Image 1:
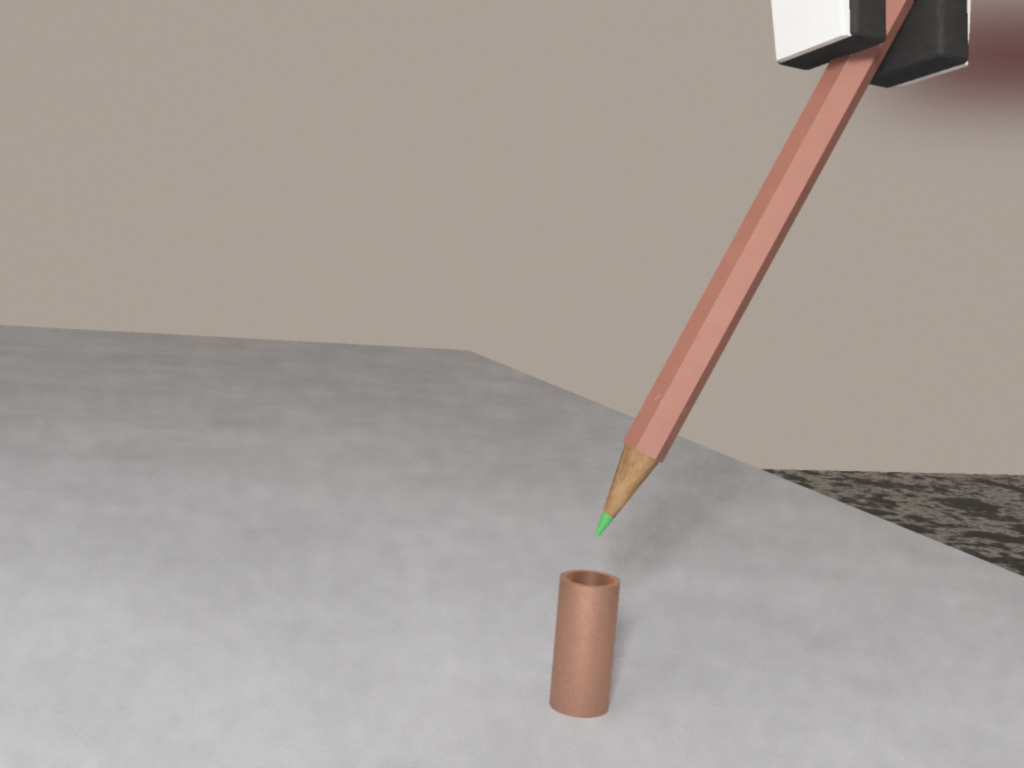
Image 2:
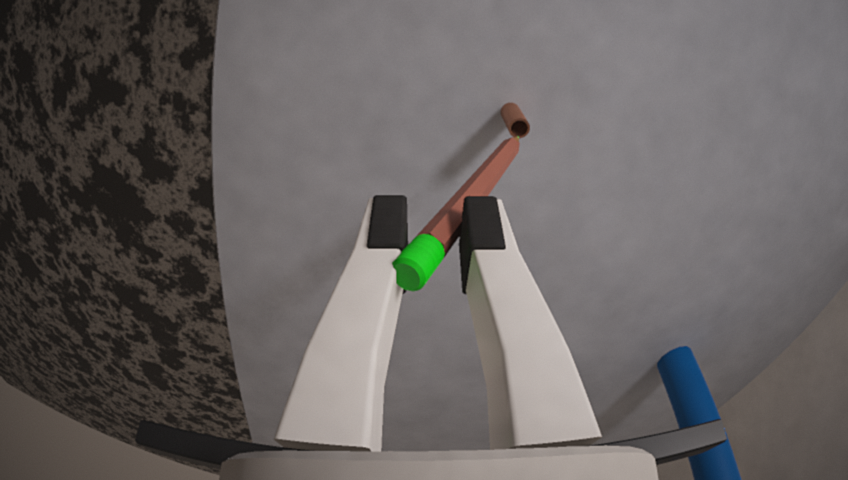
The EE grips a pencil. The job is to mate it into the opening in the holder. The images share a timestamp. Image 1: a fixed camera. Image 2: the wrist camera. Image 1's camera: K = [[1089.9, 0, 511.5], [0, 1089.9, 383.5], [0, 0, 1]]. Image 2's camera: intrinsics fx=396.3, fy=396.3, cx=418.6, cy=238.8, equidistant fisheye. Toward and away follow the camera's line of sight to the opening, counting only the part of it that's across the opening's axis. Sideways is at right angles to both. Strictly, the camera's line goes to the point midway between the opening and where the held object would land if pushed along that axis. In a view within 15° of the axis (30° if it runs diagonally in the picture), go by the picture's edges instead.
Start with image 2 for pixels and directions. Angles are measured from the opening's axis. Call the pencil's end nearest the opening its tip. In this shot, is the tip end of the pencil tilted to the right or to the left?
It's tilted to the right.
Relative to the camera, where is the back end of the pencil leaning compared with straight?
Toward the camera
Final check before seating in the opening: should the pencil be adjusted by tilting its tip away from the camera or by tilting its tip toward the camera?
It should be adjusted by tilting its tip 20° toward the camera.
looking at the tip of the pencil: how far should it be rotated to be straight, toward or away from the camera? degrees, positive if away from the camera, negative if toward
-20°
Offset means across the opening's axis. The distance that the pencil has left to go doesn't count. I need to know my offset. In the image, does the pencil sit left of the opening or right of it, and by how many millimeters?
Left of it, 3 mm
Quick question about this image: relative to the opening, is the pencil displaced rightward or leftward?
It's displaced leftward.
